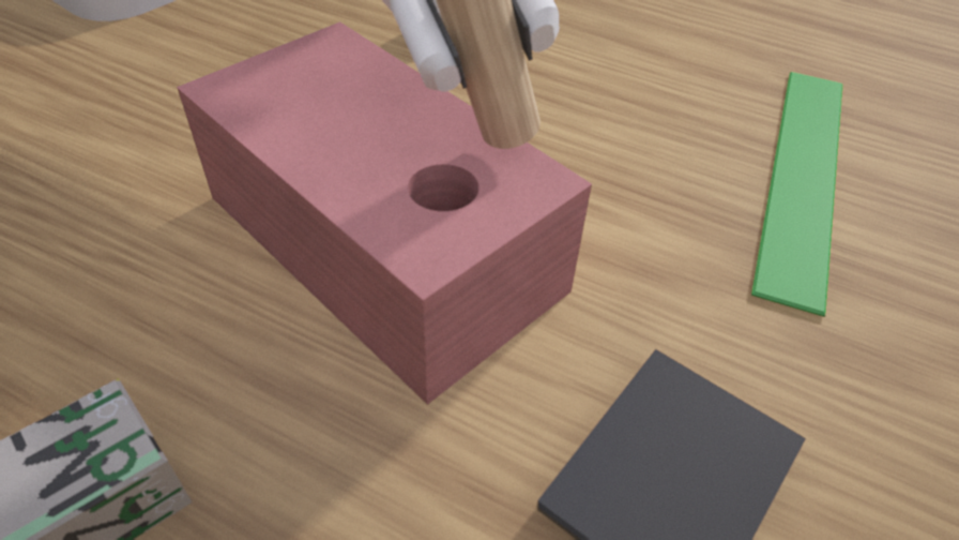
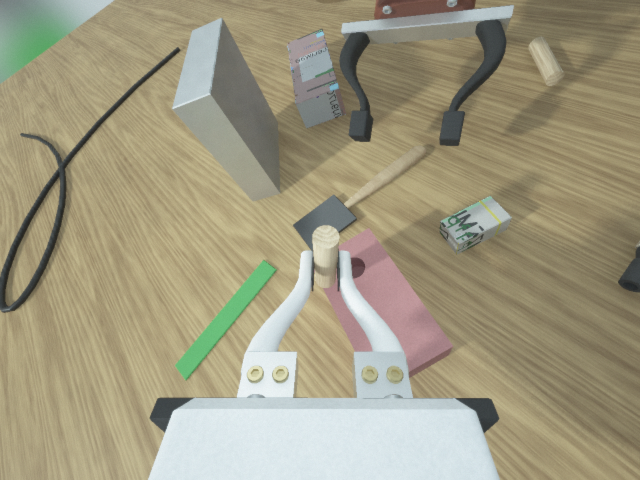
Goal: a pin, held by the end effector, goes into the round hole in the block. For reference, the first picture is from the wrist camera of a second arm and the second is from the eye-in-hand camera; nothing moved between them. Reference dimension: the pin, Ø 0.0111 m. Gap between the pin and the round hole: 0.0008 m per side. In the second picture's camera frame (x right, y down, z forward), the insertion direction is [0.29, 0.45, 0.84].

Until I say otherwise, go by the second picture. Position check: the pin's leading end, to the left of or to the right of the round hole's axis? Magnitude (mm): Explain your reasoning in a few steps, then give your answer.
Lower end at (325, 278), round hole at (353, 267)
Gap along the axis ≈ 5.3 mm
Pushed straight in, it lands at (328, 281)
Its miss has a component of 25.9 px left
Scale that way ≈ 1.75 px/mm
Offset = 25.9 / 1.75 = 14.8 mm
=> 14.8 mm left

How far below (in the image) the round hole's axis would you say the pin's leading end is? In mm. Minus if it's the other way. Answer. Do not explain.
6.8
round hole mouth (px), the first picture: (443, 187)
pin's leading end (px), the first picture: (510, 127)
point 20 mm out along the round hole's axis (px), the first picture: (442, 91)
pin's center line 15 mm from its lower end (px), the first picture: (491, 62)
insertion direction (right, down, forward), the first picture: [-0.04, 0.68, 0.73]
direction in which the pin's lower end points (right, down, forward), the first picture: [0.23, 0.58, 0.78]
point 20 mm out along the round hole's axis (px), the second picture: (345, 252)
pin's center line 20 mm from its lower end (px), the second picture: (325, 262)
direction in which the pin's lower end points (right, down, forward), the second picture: [-0.01, 0.48, 0.88]
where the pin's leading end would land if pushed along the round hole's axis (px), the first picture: (508, 150)
